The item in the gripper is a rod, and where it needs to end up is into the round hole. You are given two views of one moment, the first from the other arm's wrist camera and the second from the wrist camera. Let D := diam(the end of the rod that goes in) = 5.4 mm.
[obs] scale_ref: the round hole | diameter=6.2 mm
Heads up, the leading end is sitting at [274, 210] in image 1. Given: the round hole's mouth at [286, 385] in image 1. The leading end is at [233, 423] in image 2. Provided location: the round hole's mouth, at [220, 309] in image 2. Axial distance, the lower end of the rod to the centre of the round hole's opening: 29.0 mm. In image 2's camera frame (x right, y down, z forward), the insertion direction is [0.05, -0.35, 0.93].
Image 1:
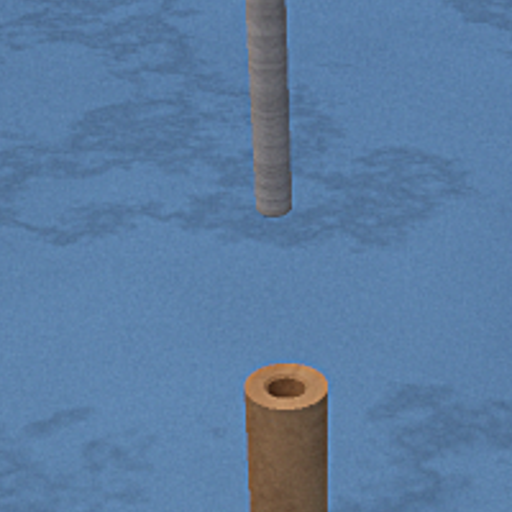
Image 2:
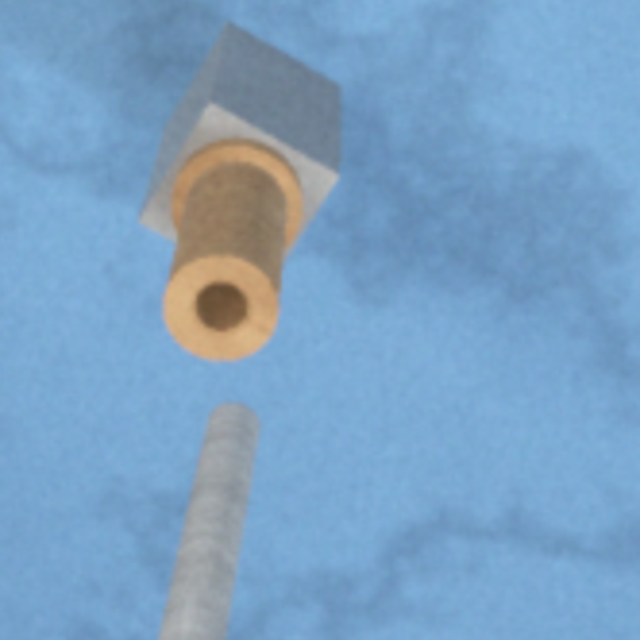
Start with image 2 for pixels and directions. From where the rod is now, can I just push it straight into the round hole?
No. Move the rod 3.1 mm left and 1.2 mm to the far side. Then push it straight in.
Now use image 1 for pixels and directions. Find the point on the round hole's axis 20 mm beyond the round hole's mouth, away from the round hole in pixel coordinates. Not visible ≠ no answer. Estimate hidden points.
[284, 274]
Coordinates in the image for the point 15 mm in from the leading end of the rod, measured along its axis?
[270, 113]
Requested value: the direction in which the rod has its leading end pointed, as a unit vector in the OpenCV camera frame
[-0.01, 0.75, 0.66]
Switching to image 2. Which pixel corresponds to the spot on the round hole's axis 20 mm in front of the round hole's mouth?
[208, 389]
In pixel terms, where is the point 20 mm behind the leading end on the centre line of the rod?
[214, 526]
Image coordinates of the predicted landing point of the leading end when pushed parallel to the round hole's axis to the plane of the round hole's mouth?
[248, 303]
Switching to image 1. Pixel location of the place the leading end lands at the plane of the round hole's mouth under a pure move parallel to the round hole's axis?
[278, 375]
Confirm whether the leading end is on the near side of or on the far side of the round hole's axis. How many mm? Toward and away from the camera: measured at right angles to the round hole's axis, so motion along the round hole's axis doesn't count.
3.1 mm to the far side
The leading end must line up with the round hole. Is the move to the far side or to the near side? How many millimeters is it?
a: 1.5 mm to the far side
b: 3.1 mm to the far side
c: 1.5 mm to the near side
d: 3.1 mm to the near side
d
